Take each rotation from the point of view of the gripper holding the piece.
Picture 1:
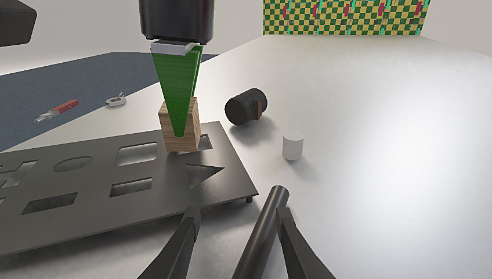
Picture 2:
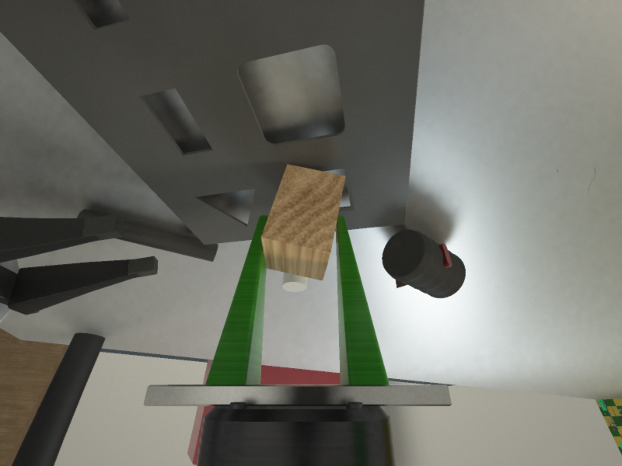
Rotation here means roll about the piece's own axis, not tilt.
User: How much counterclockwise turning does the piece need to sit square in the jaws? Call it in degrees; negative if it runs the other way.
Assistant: +4
